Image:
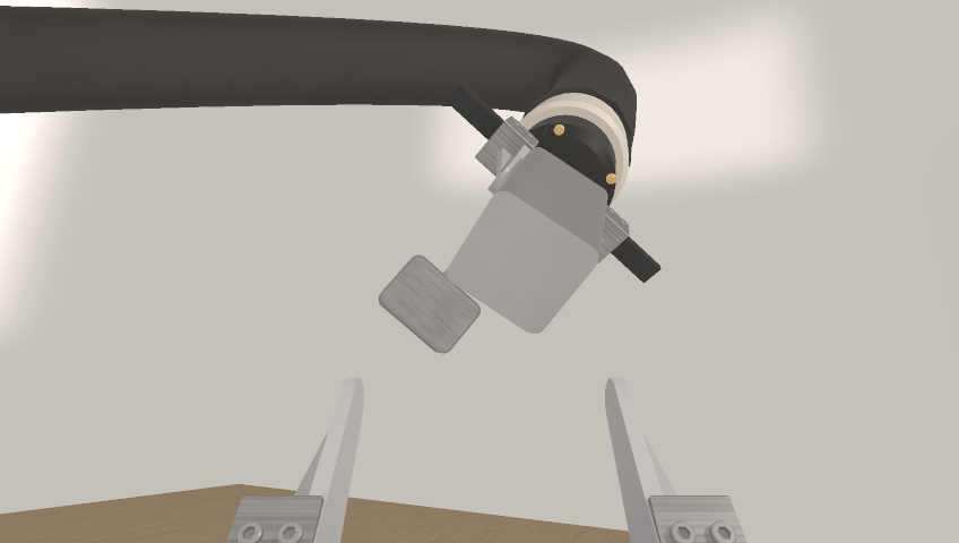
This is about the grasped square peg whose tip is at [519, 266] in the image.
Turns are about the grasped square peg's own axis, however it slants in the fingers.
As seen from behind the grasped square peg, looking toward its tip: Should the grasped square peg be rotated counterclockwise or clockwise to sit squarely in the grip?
Counterclockwise

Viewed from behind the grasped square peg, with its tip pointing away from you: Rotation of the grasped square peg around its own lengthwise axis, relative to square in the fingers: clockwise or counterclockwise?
Clockwise

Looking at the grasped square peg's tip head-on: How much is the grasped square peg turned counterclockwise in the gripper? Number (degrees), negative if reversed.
9

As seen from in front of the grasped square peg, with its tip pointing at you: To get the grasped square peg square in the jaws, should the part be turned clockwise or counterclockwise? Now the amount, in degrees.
Clockwise, 9°
